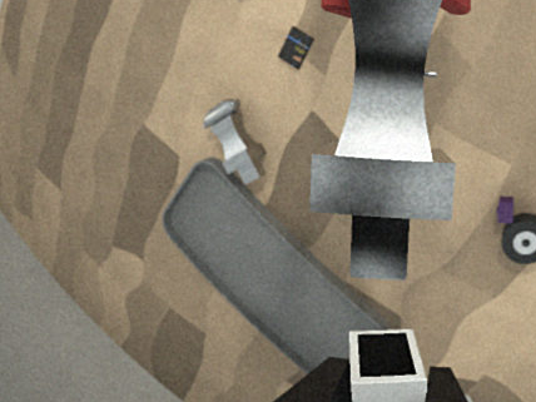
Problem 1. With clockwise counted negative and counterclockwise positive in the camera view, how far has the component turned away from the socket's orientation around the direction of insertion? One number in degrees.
-5°
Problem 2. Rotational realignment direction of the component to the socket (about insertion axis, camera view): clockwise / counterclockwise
counterclockwise
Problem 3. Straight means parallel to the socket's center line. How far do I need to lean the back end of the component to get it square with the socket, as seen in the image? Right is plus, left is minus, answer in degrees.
-3°
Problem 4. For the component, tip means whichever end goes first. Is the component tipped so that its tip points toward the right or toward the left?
Its tip points toward the left.
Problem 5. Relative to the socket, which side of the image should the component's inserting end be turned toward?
Right
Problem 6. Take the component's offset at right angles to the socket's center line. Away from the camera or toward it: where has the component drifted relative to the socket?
Away from it
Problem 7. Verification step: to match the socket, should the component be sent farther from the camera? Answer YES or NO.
NO
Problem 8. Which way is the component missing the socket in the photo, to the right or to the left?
It's missing it to the left.
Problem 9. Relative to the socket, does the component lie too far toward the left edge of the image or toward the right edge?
It lies too far toward the left edge.
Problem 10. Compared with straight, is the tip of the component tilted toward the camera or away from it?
The tip is tilted 3° toward the camera.
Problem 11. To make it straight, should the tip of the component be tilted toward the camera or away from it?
The tip should be tilted 3° away from the camera.
